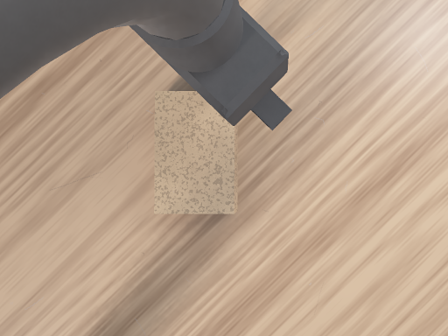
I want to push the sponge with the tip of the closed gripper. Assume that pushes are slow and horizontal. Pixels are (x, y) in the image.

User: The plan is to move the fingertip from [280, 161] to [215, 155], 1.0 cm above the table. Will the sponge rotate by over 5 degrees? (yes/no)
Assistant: no
